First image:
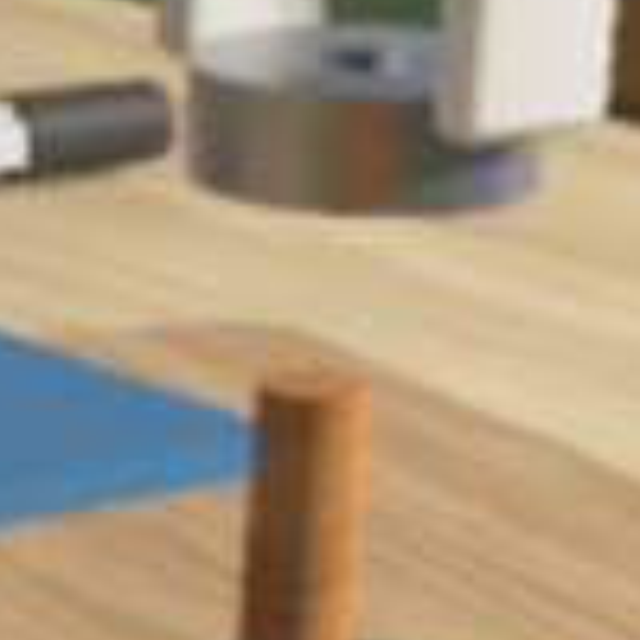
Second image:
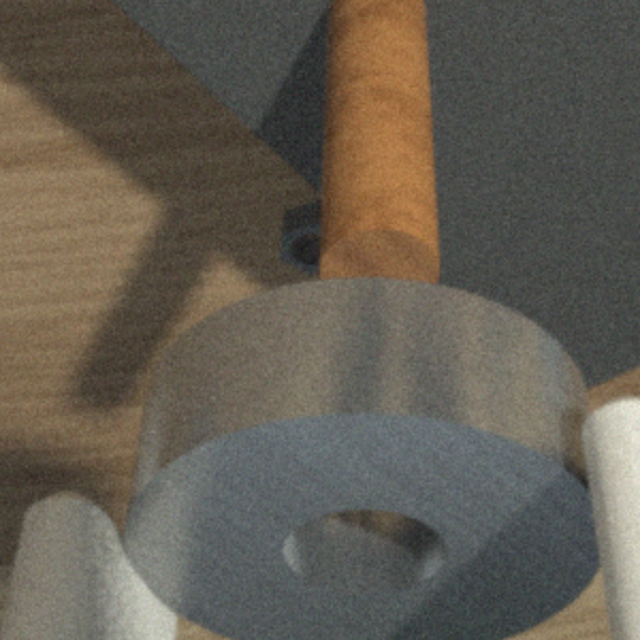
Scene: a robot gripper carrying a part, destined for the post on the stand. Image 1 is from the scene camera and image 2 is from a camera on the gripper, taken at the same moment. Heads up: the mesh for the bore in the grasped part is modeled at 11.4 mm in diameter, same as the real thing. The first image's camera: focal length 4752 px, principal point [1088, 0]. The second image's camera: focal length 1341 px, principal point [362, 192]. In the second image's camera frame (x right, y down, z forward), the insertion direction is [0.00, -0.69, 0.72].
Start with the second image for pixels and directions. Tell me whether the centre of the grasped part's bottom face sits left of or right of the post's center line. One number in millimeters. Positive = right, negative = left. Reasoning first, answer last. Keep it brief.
Leading end at [366, 419], post at [379, 270]
Gap along the axis ≈ 19.2 mm
Pushed straight on, it lands at [365, 237]
Its miss has a component of 13.7 px left
Scale that way ≈ 11.48 px/mm
Offset = 13.7 / 11.48 = 1.2 mm
Answer: -1.2
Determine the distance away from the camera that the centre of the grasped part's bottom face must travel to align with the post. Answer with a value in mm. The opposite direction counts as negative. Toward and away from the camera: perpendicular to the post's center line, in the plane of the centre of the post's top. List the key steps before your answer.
The second image: leading end at [366, 419], post at [379, 270]
The first image: leading end at [362, 177], post at [312, 382]
Let g be the gap along the axis, d the offset away from the second image's camera, and s the offset to the right in the second image
s ≈ -1.2 mm
In the second image it looks 11.2 mm out along the axis: 0.73 g + 0.68 d = 11.2
In the first image it looks 19.3 mm out along the axis: 0.97 g - 0.12 d - 0.23 s = 19.3
Solving: g = 19.1 mm, d = -4.0 mm
Answer: 4.0
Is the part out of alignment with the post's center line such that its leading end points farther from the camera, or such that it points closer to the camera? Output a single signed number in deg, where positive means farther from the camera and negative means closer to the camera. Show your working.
If it were straight, the part would be seen about 54° from end-on
It's seen about 55° from end-on
Its tail end leans 55 - 54 = 1° farther from the camera, so its leading end points closer to the camera
Answer: -1
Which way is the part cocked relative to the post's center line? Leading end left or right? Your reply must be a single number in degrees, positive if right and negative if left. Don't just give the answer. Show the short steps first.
Leading end at [366, 419]
10 mm back along its center line: [365, 537]
If it were straight, that would be at [366, 535]
The difference has a component of 1.2 px left
At about 14.2 px/mm, that's 1.2 / 14.2 = 0.1 mm
Its tail end leans asin(0.1 / 10) = 1° that way, so its leading end points right
Answer: 1
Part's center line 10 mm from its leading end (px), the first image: [367, 73]
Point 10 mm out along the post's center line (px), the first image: [319, 278]
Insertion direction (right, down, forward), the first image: [-0.10, 0.98, 0.17]
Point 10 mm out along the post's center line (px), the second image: [380, 359]
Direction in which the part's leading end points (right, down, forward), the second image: [0.01, -0.71, 0.70]
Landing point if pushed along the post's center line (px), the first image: [348, 376]
